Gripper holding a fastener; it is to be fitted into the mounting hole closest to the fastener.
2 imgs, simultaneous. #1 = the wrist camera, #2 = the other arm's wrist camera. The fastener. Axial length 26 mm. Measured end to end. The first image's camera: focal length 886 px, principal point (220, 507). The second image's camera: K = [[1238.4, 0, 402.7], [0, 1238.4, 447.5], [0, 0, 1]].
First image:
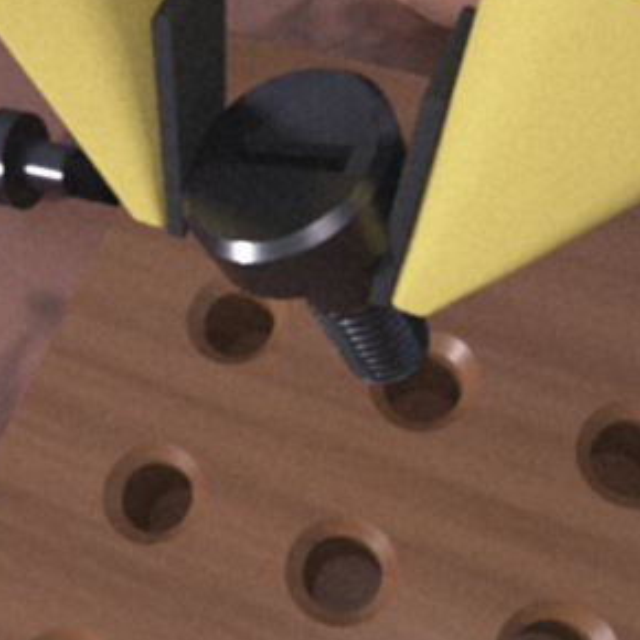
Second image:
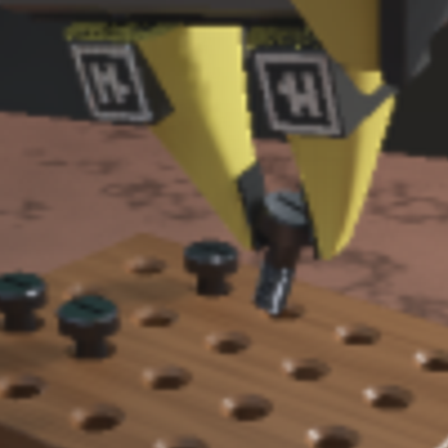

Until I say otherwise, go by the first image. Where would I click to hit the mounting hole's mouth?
(423, 380)

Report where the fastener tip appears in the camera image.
(388, 347)

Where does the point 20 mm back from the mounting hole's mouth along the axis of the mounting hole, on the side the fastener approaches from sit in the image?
(426, 300)

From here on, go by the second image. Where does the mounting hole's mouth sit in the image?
(247, 407)

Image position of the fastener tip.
(268, 303)

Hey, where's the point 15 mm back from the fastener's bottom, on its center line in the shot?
(283, 249)

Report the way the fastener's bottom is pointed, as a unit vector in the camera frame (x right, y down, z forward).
[-0.29, 0.74, 0.61]

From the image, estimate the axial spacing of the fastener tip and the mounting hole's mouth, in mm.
24.3

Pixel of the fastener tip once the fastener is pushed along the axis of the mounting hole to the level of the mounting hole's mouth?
(268, 395)

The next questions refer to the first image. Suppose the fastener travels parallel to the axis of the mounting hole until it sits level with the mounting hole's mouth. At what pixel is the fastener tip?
(393, 435)

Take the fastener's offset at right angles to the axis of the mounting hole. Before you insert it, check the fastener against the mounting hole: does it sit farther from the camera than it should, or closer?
Closer

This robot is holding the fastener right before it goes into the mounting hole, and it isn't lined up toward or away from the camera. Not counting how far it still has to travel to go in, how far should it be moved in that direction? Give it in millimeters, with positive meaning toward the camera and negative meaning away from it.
-6.7 mm

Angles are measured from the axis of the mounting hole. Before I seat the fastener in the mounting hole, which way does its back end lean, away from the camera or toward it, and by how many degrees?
Away from the camera, by 5.9 degrees.

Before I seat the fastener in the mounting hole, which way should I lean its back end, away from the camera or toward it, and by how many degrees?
Toward the camera, by 5.9 degrees.

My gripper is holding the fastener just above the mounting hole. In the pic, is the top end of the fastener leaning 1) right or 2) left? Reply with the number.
2

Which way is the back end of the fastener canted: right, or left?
It's canted left.

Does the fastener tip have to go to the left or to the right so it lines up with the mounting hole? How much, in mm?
3.4 mm right

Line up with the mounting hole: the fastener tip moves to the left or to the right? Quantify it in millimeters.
3.4 mm right

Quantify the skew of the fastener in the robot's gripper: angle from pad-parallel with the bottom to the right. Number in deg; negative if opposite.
23.4
